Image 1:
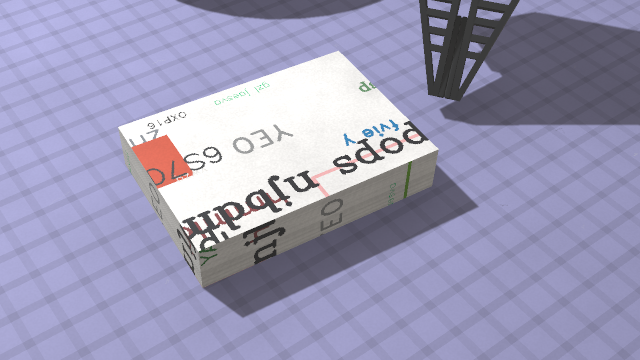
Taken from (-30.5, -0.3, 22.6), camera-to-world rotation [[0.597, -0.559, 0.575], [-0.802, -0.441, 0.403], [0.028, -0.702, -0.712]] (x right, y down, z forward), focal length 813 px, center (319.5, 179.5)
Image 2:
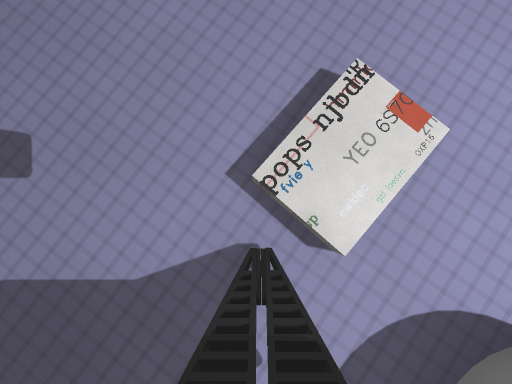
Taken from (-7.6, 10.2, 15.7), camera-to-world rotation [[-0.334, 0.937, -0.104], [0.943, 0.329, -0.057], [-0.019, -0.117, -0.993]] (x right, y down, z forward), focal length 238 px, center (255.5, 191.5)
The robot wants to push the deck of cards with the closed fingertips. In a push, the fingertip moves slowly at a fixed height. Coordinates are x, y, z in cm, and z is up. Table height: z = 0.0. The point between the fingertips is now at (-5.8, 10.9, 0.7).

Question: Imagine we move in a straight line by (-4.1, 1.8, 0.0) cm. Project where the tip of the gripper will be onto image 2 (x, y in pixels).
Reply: (309, 198)

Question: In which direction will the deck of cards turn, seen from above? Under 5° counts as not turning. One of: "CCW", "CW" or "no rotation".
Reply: no rotation
